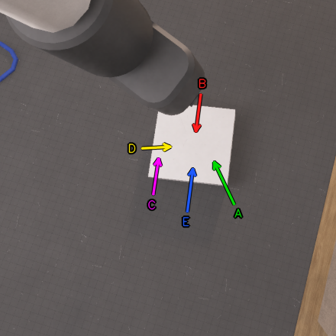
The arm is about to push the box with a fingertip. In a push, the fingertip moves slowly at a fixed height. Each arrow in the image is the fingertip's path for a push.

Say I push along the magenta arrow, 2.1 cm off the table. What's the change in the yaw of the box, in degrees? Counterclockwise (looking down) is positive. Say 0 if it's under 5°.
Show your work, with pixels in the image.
The push goes from (153, 194) to (158, 158).
In the image, it goes mostly up.
The center of mass is at (194, 144).
The push's line passes left of the center of mass.
Pushing up, left of the center of mass, turns it clockwise.
Answer: -19
